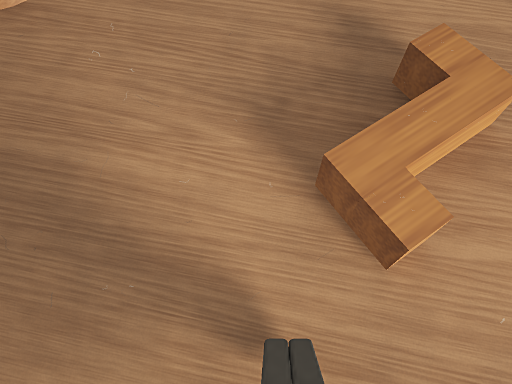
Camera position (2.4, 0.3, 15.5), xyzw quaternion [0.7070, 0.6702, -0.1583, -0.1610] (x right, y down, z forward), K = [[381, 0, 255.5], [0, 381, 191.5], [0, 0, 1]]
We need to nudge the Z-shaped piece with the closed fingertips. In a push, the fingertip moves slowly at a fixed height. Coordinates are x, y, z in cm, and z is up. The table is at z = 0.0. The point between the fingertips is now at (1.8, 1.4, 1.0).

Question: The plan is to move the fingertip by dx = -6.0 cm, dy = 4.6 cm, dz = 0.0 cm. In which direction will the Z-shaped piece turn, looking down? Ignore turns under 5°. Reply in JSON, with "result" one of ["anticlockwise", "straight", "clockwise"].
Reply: {"result": "straight"}

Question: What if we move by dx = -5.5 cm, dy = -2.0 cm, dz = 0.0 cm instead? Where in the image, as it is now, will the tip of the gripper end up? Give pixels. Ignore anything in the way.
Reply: (227, 214)

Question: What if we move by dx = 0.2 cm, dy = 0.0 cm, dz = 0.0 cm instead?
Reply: (288, 362)
